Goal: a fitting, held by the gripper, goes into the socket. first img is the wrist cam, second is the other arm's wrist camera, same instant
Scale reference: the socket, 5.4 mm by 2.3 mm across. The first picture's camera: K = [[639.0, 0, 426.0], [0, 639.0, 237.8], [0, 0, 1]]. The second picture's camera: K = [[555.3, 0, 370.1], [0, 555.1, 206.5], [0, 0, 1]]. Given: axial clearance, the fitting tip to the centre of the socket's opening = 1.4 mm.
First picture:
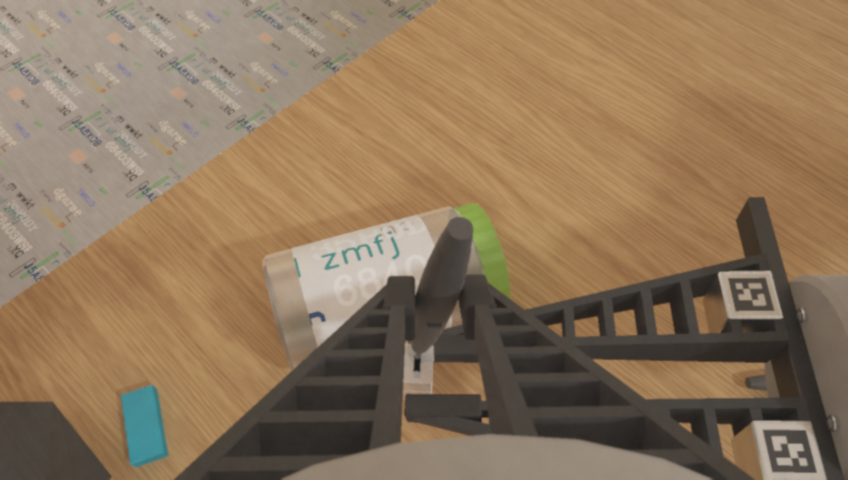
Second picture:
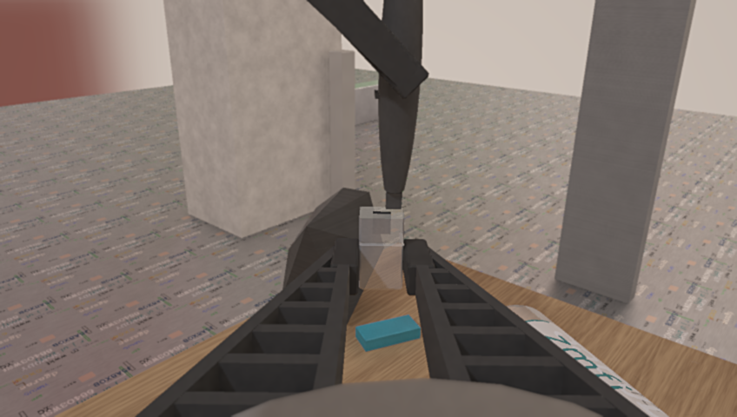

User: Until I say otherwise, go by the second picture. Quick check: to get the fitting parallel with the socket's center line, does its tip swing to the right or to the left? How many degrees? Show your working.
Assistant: Tip at (393, 208)
50 mm back along its center line: (401, 36)
If it were straight, that would be at (397, 33)
The difference has a component of 3.4 px to the right
At about 3.8 px/mm, that's 3.4 / 3.8 = 0.9 mm
Its tail end leans asin(0.9 / 50) = 1° that way, so its tip points to the left
So: right, 1°
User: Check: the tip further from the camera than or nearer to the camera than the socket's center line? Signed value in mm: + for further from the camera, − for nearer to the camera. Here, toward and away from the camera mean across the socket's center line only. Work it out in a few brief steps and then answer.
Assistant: The second picture: tip at (393, 208), socket at (381, 212)
The first picture: tip at (417, 351), socket at (417, 363)
Let g be the gap along the axis, d the offset away from the second picture's camera, and s the offset to the right in the second picture
s ≈ 3.4 mm
In the second picture it looks 1.4 mm out along the axis: 0.94 g + 0.35 d = 1.4
In the first picture it looks 0.3 mm across the axis (right is positive): -0.99 d + 0.12 s = 0.3
Solving: g = 1.4 mm, d = 0.1 mm
So: 0.1
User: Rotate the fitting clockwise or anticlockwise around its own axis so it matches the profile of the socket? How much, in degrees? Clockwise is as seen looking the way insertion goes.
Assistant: clockwise, 4°
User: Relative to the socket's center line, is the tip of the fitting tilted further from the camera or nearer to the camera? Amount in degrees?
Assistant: further, 8°
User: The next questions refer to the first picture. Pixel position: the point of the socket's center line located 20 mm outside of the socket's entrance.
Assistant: (416, 340)
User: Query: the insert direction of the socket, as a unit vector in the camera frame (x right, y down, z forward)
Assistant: [0.00, 0.51, 0.86]
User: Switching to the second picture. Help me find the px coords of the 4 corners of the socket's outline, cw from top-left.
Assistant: (372, 211), (390, 211), (391, 214), (372, 213)
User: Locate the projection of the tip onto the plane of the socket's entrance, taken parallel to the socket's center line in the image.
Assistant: (393, 212)
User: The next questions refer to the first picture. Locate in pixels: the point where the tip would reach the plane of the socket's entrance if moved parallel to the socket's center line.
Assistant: (417, 353)
